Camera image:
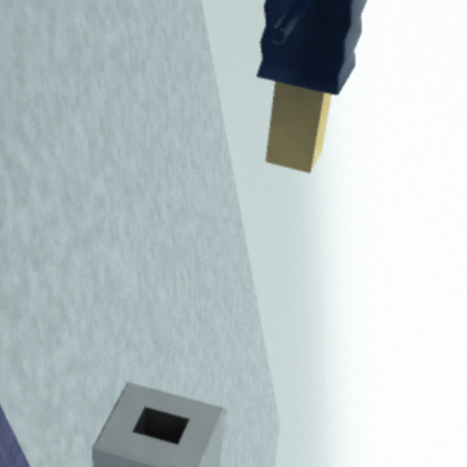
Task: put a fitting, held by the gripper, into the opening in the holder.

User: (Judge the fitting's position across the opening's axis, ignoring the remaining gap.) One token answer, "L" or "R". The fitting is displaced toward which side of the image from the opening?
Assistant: R
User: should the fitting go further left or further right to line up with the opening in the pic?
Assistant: further left
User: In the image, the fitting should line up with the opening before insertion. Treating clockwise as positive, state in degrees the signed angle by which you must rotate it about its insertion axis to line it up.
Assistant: -4.7°
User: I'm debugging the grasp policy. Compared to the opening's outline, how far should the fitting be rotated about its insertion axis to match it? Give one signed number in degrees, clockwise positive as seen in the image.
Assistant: -4.7°
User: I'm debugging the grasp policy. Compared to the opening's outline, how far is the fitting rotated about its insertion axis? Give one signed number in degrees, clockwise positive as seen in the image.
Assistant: 4.7°
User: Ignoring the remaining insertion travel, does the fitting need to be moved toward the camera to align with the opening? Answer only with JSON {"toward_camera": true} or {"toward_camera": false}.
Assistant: {"toward_camera": true}
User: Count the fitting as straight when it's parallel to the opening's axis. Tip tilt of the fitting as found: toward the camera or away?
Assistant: As found, the tip is tilted 3.1° away from the camera.
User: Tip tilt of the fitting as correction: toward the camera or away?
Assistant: As correction, the tip should be tilted 3.1° toward the camera.
